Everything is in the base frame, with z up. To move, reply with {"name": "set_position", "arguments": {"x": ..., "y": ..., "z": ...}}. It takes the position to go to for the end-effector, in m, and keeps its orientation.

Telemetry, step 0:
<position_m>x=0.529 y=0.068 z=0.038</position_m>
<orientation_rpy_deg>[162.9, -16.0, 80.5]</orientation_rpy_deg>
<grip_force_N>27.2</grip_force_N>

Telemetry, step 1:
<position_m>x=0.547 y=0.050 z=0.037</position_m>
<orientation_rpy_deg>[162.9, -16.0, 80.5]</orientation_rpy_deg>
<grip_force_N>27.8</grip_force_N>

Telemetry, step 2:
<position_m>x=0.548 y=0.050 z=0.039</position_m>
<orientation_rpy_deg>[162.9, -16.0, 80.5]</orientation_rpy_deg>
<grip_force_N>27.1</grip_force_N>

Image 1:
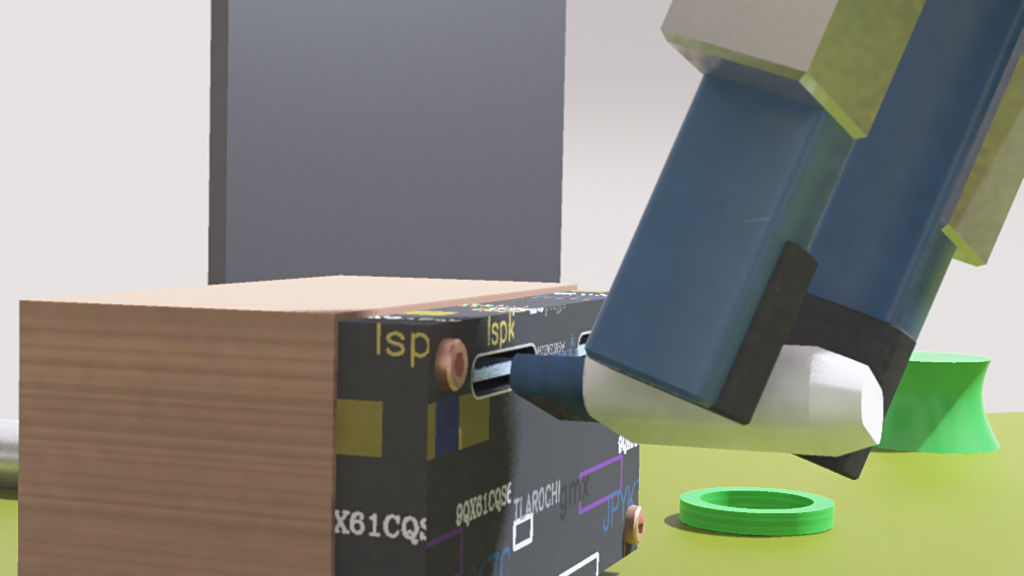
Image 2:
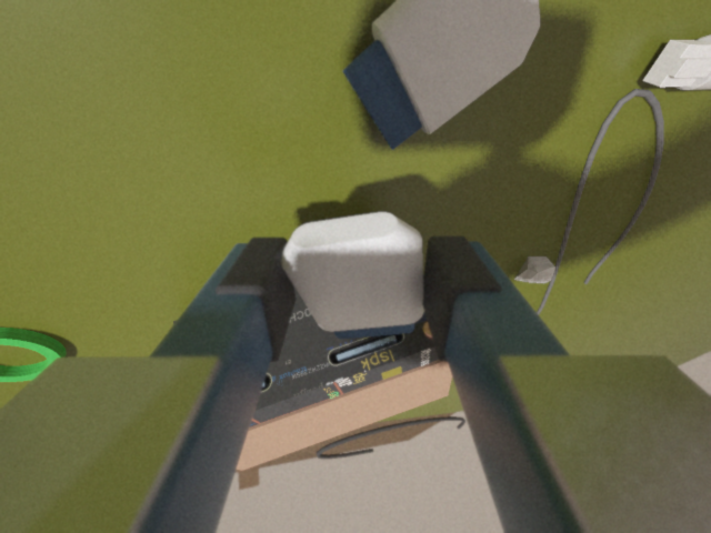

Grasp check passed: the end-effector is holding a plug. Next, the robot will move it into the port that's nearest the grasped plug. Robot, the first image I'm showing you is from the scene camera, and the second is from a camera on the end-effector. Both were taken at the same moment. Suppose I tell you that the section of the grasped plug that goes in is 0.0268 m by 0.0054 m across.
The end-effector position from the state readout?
x=0.548 y=0.050 z=0.039
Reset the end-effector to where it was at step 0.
{"name": "set_position", "arguments": {"x": 0.529, "y": 0.068, "z": 0.038}}
